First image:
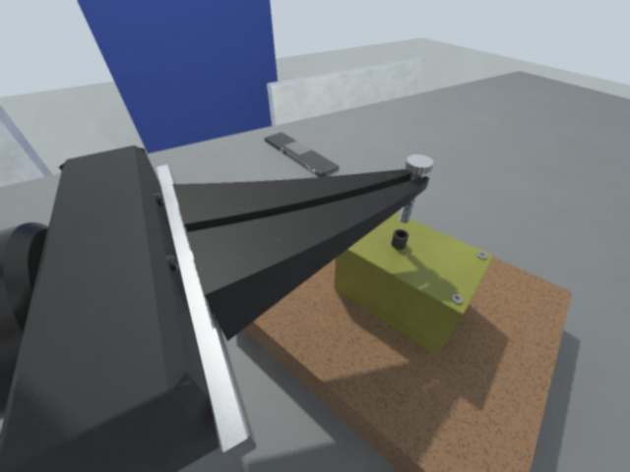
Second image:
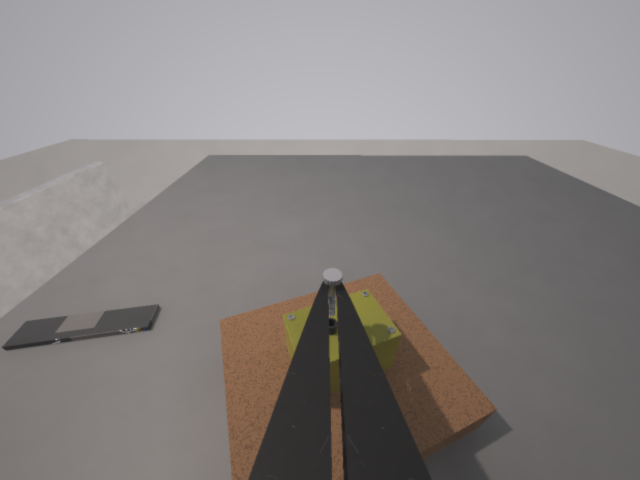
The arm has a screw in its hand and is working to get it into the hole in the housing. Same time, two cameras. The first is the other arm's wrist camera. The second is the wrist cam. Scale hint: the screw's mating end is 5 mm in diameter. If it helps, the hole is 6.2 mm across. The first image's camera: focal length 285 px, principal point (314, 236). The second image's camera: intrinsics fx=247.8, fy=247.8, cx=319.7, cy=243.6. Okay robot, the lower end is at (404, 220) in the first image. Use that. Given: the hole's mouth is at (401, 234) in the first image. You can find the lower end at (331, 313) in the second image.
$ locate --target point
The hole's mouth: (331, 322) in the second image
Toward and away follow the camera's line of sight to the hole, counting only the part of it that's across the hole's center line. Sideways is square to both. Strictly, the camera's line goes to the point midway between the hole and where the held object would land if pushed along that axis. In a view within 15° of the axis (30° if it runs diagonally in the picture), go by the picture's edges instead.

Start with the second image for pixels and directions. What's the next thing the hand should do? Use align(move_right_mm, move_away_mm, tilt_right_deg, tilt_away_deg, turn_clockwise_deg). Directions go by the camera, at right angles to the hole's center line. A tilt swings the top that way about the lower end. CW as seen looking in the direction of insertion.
align(0.3, 0.2, 0, 0, 0)
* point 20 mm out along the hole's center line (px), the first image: (408, 206)
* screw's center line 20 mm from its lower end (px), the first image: (412, 190)
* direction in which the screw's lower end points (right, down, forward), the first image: [0.02, 0.72, 0.69]
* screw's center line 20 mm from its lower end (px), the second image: (331, 293)
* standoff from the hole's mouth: 9.9 mm
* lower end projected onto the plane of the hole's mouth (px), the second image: (330, 322)
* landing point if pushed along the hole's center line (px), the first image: (400, 233)
